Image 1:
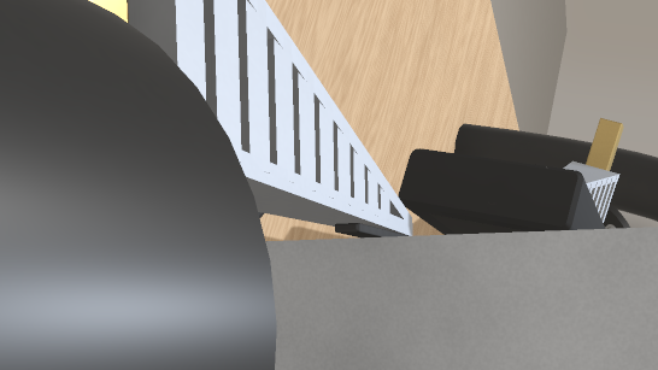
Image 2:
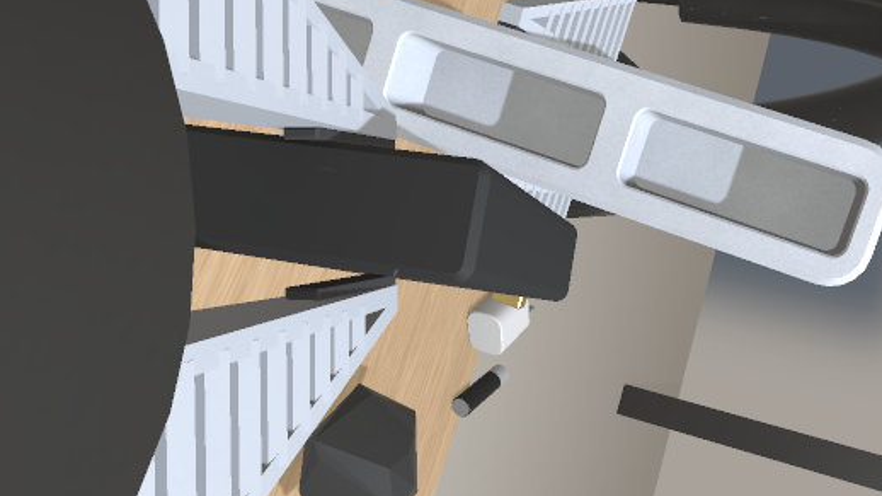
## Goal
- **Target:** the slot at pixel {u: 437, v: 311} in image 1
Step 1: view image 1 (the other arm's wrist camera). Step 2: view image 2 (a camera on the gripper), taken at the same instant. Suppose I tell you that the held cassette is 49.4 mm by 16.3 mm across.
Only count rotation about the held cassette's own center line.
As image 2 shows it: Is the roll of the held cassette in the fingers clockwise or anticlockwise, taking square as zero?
Clockwise
